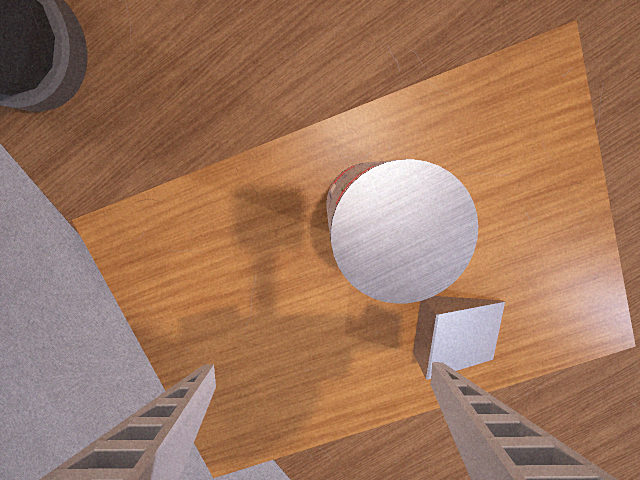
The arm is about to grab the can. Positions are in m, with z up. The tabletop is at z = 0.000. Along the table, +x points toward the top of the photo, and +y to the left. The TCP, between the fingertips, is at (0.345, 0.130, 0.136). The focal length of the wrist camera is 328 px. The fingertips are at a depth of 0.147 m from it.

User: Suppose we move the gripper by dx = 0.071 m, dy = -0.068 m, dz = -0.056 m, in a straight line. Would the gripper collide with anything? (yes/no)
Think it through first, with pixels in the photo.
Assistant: Path of the gripper's tip: (323, 374) to (443, 203)
Height above the table: 0.136 m to 0.081 m
After 0.088 m, a finger hits the can at (331, 229).
Answer: yes

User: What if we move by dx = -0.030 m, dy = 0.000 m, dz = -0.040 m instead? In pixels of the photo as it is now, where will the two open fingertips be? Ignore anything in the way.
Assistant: (240, 378) and (405, 377)

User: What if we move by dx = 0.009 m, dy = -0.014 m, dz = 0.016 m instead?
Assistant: (235, 381) and (481, 378)

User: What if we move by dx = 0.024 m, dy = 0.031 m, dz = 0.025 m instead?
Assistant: (100, 359) and (371, 357)

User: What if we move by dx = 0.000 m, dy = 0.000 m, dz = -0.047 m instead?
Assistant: (239, 326) and (405, 324)

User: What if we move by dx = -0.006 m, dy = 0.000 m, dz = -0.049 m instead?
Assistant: (241, 332) and (403, 331)

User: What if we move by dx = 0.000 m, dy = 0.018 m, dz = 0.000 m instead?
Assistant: (174, 375) and (390, 373)

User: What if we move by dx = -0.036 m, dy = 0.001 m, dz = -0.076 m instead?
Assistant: (251, 353) and (390, 352)
